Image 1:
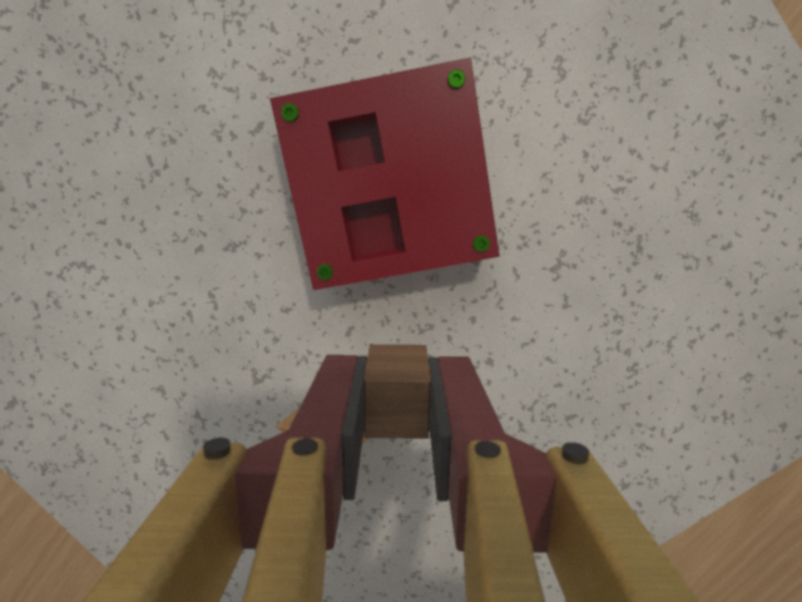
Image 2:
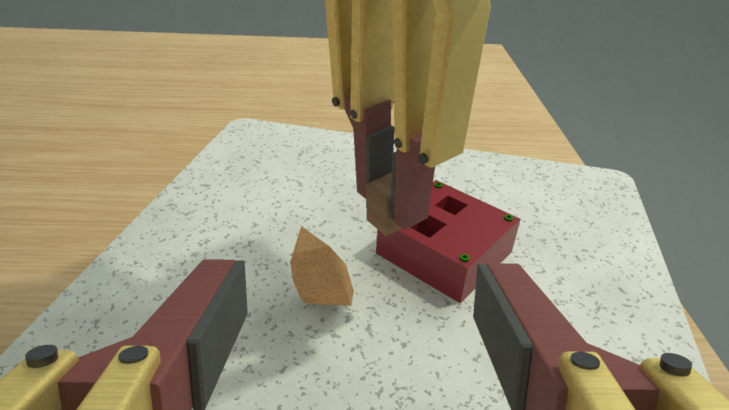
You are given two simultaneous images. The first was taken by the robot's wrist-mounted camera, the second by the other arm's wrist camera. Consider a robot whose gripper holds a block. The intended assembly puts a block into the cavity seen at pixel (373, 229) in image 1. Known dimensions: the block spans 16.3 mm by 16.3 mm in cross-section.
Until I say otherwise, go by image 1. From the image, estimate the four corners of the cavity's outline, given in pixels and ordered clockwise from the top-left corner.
(340, 206), (395, 196), (406, 252), (351, 262)
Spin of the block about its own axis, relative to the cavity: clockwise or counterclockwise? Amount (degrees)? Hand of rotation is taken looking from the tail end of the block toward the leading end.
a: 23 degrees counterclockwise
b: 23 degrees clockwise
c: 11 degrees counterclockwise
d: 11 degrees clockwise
d
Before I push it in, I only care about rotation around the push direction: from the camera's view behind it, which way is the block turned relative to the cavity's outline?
Clockwise
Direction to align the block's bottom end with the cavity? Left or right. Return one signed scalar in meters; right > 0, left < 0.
-0.0084
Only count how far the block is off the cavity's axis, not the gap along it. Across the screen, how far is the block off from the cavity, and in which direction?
8.4 mm to the right
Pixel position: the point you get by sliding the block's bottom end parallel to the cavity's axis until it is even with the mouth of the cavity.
(399, 344)
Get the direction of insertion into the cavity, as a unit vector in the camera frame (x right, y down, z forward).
[0.02, -0.21, 0.98]
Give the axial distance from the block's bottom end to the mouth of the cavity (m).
0.0243 m
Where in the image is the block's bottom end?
(397, 369)
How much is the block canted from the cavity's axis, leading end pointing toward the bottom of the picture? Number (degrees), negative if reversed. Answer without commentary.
-4
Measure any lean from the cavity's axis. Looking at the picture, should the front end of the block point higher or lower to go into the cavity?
lower
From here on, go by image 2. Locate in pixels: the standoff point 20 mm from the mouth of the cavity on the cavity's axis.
(429, 196)
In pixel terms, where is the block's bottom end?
(388, 222)
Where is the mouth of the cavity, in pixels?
(425, 224)
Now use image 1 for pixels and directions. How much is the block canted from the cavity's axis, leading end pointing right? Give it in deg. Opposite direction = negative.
-1
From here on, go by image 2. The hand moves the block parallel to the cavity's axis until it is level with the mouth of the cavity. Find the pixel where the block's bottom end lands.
(385, 257)
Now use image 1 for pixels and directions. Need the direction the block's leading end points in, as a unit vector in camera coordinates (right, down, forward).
[0.00, -0.28, 0.96]
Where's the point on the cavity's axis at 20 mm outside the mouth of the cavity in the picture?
(368, 234)
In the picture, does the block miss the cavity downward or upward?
It misses downward in the picture.
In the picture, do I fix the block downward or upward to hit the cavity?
Fix it upward in the picture.
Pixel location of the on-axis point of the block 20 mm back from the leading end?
(397, 402)
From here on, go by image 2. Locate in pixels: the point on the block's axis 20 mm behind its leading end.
(389, 191)
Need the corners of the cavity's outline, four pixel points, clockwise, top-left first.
(404, 224), (422, 211), (447, 224), (429, 238)
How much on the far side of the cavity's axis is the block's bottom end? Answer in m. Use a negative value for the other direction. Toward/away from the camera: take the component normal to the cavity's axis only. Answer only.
-0.0339
